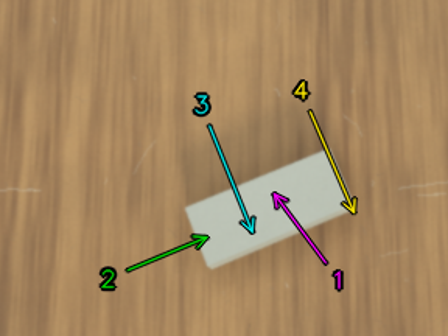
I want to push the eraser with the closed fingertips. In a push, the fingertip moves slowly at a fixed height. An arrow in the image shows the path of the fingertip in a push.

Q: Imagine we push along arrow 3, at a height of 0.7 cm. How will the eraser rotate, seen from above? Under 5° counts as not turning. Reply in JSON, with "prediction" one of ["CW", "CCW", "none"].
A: {"prediction": "CCW"}
